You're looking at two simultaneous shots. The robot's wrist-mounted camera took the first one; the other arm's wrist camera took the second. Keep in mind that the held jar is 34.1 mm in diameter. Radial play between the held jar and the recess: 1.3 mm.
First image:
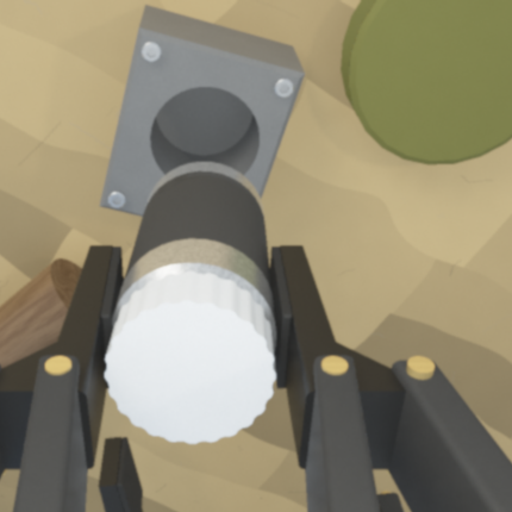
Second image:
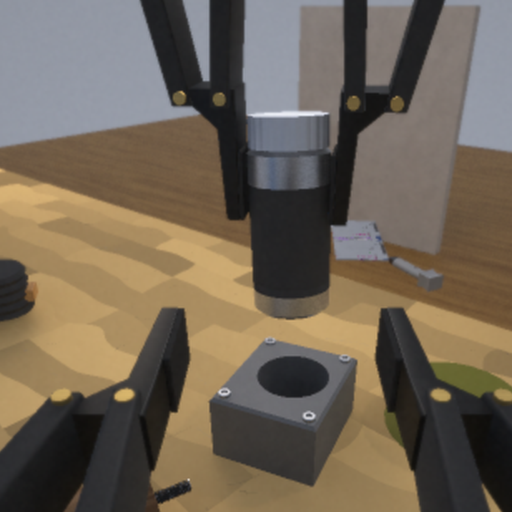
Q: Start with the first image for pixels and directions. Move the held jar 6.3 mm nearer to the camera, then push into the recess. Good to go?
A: Not yet. Tilt the held jar's tail end 2° to the right and 5° further from the camera, pivoting on its leading end. Then make that move, and slide it straight in.

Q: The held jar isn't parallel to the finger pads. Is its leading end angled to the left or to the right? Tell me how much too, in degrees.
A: right, 3°
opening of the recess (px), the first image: [204, 140]
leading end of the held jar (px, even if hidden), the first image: [204, 216]
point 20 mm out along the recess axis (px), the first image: [205, 164]
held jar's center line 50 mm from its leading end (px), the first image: [197, 298]
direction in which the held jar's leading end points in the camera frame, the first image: [0.04, -0.46, 0.89]
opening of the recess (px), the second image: [293, 375]
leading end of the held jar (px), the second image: [291, 306]
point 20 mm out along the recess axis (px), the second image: [293, 342]
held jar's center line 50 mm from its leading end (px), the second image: [289, 194]
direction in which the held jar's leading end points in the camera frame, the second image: [0.02, 0.90, 0.43]
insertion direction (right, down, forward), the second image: [-0.01, 0.86, 0.52]
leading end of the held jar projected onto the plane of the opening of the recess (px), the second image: [290, 382]
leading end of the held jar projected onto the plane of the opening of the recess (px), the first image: [203, 158]

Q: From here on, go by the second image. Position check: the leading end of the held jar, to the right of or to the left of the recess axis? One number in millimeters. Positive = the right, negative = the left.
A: -1.2

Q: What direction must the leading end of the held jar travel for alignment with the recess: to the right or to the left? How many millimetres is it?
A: right, 1.2 mm
